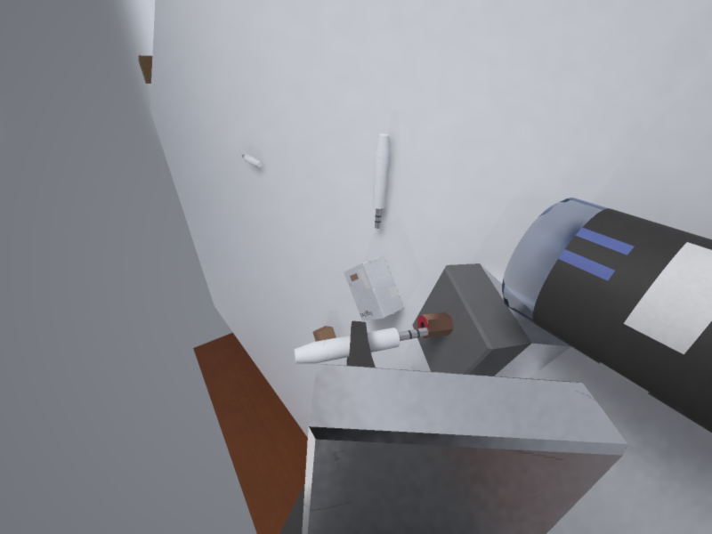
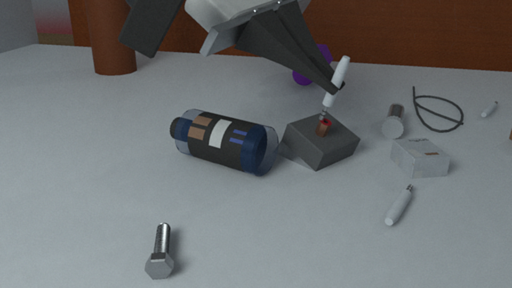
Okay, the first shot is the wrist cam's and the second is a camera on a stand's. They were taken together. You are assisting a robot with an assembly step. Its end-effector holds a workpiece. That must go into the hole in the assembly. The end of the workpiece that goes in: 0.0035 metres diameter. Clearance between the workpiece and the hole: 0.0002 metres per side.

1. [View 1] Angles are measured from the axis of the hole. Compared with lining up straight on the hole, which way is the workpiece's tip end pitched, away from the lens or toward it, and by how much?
Toward the lens, 2°
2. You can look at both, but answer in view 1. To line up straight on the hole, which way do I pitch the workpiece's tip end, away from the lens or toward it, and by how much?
Away from the lens, 2°
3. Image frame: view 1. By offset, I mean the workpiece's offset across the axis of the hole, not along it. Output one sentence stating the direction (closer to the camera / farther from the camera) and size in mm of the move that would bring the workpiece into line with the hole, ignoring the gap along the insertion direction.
Move it 3.6 mm farther from the camera.
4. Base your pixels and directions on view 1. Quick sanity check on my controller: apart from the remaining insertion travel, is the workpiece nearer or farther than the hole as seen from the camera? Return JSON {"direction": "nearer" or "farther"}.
{"direction": "nearer"}
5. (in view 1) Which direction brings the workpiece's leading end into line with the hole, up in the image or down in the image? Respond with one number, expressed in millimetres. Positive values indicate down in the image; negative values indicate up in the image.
-2.2
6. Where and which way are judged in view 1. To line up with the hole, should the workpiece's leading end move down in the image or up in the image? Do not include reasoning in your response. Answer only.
Up
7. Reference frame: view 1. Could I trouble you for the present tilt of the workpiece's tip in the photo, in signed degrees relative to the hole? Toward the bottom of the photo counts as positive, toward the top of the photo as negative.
-3°
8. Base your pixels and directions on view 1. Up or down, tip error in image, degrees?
Up 3°
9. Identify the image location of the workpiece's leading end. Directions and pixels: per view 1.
(427,331)
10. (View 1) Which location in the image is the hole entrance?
(422,326)
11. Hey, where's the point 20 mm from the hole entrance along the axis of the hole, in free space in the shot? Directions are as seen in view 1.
(378,331)
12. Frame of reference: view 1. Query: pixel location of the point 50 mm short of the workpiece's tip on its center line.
(304,354)
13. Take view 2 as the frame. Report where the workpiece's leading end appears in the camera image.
(320,119)
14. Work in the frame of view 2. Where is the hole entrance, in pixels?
(325,121)
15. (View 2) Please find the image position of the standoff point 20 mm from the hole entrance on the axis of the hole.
(334,100)
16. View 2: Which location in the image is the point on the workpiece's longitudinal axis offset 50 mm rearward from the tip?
(344,61)
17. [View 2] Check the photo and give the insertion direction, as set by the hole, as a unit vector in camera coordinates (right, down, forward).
[-0.24, 0.76, 0.61]
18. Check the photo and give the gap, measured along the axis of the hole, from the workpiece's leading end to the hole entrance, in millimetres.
0.2 mm
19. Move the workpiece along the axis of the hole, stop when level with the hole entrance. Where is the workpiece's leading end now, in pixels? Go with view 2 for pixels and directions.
(320,119)
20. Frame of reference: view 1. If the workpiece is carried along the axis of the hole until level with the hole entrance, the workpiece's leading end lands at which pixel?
(427,331)
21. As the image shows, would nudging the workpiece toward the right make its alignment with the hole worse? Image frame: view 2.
No
